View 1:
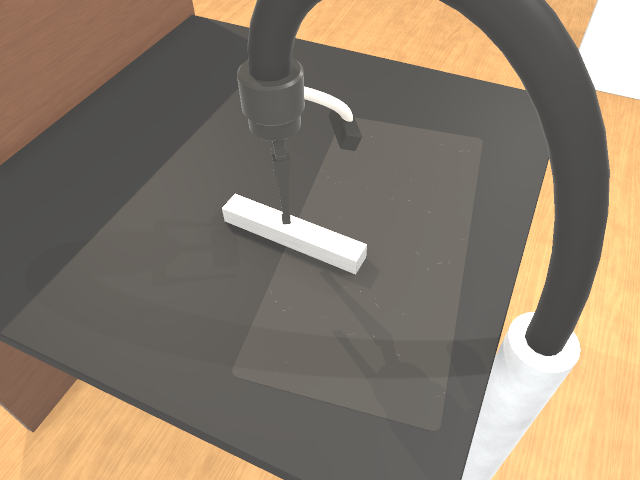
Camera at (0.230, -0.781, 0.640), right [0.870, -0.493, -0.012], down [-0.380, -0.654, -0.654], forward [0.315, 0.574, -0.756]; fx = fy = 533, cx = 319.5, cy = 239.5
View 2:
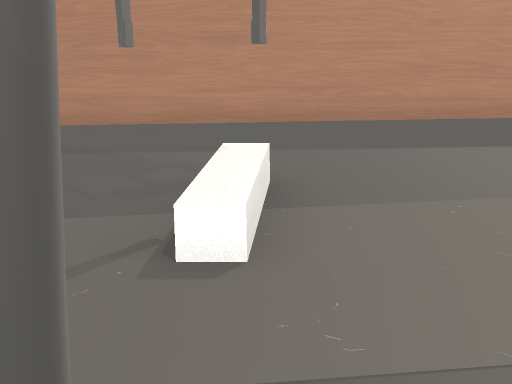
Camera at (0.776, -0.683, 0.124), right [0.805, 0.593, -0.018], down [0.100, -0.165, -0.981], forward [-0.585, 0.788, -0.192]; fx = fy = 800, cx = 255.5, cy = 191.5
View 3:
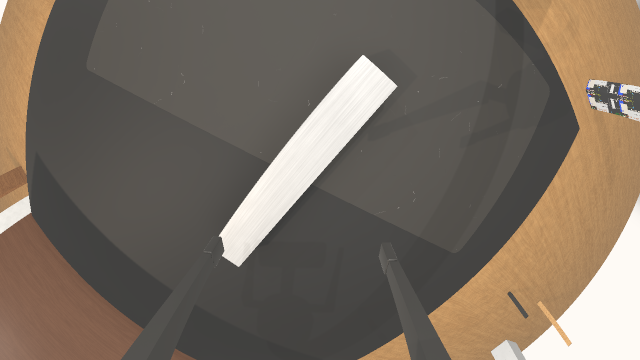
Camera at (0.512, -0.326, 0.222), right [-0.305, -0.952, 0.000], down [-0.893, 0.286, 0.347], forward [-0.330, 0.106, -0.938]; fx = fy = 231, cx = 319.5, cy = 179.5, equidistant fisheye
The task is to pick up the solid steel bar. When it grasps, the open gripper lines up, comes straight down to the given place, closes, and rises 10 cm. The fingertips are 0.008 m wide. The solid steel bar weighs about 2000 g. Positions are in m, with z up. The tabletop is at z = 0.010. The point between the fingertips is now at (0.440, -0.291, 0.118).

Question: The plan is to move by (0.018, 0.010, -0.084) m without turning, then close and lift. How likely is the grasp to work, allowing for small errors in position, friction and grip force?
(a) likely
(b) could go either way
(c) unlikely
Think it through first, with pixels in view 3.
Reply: Open fingertips: (239, 174) and (342, 177)
Their height above the table: 0.024 m
Way in: clear.
The fingers overlap it by 0.006 m from their tips.
They meet a corner or a slope.
That's too steep for friction to hold.
Answer: c

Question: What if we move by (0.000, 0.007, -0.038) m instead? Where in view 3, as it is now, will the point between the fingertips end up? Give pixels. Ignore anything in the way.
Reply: (294, 219)

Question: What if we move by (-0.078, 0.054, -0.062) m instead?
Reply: (281, 281)

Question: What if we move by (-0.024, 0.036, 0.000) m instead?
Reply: (261, 287)

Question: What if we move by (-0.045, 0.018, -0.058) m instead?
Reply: (302, 252)

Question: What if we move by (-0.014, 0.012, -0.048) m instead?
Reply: (296, 228)

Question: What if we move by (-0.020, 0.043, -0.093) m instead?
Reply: (272, 217)

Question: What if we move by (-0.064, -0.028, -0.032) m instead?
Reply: (363, 274)

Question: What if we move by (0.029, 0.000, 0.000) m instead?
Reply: (280, 205)
